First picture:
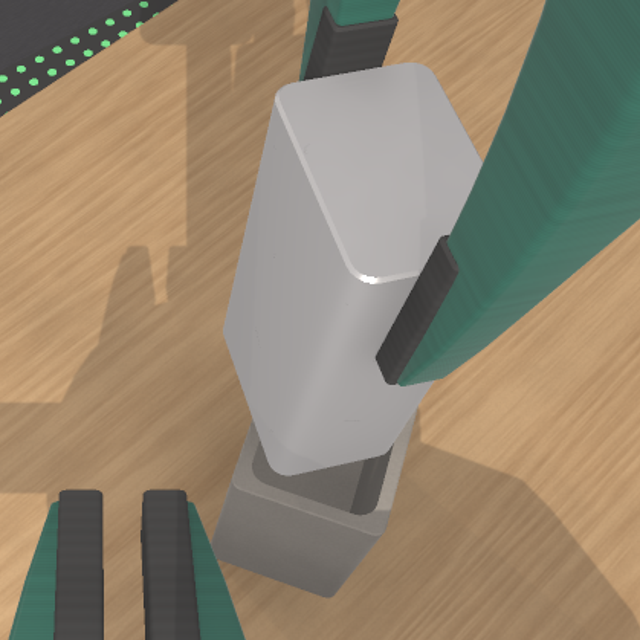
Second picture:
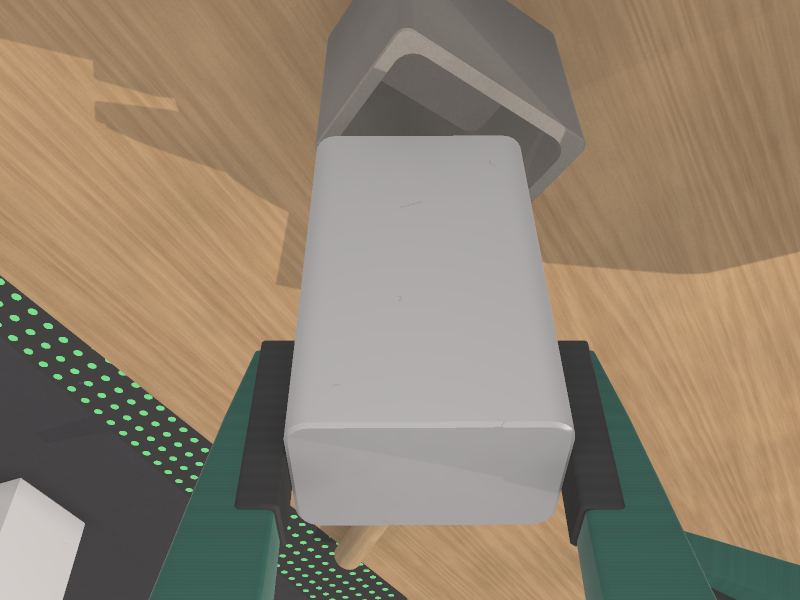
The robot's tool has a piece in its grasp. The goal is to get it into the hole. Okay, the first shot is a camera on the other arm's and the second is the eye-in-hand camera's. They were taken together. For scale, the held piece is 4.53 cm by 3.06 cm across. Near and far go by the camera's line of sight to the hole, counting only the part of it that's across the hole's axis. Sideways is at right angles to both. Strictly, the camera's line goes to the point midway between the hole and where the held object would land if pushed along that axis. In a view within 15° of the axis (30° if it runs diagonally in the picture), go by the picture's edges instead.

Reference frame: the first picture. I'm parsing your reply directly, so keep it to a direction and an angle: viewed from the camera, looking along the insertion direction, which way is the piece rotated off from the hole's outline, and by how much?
counterclockwise 34°
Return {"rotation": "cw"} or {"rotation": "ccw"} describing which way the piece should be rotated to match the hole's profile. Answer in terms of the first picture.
{"rotation": "cw"}
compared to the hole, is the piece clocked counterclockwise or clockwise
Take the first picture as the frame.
counterclockwise
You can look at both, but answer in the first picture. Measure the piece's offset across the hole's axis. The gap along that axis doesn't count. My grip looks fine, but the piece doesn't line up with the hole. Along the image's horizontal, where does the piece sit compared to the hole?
To the left of it.
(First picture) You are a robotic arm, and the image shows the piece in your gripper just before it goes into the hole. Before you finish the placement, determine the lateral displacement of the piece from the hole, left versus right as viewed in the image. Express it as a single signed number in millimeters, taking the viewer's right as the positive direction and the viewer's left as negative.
-10.0 mm
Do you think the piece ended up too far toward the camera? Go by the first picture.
No
